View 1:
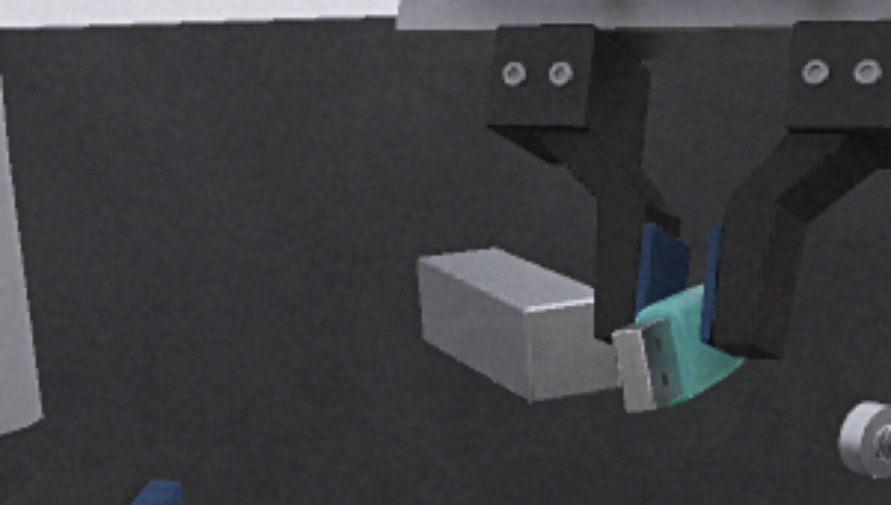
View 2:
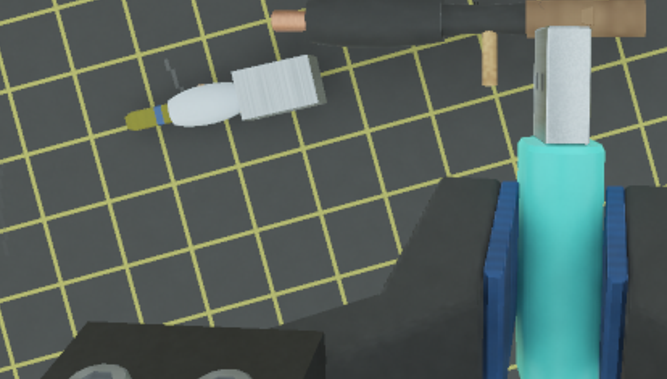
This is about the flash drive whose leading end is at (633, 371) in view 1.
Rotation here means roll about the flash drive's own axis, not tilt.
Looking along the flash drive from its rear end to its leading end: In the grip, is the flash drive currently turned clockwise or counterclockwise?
Clockwise
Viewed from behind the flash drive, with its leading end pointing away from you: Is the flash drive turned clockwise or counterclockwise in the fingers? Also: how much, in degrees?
Clockwise, 9 degrees
